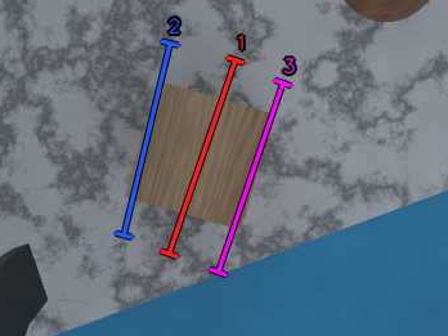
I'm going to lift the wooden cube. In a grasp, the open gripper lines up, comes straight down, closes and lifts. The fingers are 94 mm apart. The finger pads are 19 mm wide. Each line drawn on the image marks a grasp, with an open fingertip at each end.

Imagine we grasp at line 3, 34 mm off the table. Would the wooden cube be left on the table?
No.
